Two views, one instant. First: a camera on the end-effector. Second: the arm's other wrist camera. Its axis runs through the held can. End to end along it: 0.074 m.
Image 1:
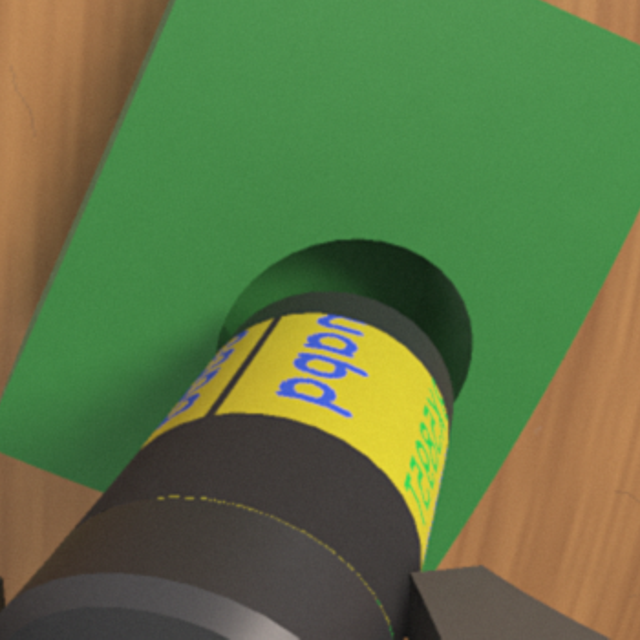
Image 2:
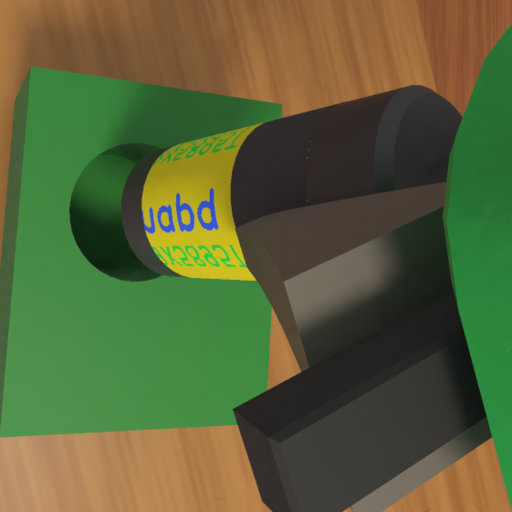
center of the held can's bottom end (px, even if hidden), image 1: (333, 397)
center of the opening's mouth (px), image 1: (346, 359)
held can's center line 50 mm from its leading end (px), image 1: (237, 595)
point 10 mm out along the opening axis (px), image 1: (355, 387)
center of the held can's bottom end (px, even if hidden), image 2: (169, 212)
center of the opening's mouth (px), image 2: (138, 211)
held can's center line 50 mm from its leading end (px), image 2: (324, 196)
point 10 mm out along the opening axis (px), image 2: (148, 212)
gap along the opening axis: 0.016 m
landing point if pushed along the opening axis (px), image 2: (151, 211)
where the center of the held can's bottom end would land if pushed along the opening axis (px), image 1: (321, 352)
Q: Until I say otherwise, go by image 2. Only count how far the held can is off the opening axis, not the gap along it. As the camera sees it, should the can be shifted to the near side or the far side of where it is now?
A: the near side
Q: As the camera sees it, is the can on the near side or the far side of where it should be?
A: the far side
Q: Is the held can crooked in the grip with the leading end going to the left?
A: yes
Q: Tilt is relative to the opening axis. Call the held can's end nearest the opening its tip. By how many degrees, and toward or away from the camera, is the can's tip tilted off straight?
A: 17.7 degrees, toward the camera.
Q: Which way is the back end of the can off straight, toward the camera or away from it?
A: Away from the camera, by 17.7°.
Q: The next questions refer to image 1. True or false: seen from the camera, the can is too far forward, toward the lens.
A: True
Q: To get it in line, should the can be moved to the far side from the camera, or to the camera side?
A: To the far side from the camera, 3 mm.
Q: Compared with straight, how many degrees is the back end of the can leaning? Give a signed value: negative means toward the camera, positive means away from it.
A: -7.5°
